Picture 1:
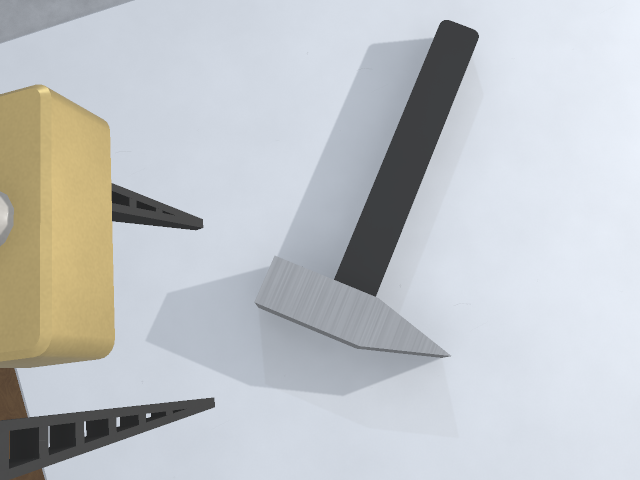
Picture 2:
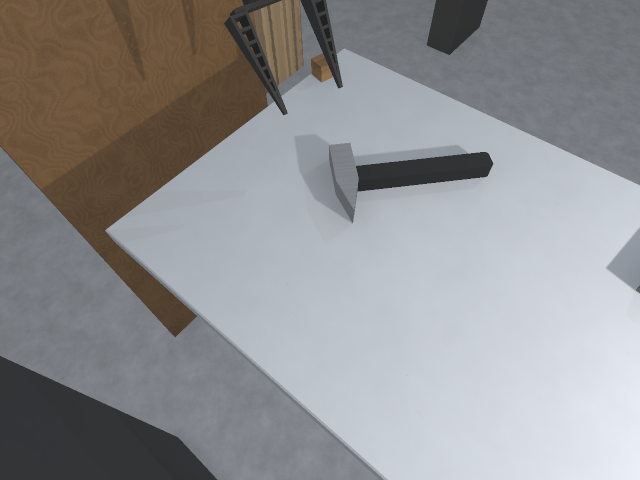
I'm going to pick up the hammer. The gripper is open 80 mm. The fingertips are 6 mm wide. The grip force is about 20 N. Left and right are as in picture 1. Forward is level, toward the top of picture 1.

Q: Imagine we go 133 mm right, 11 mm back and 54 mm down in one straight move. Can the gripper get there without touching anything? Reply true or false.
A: true
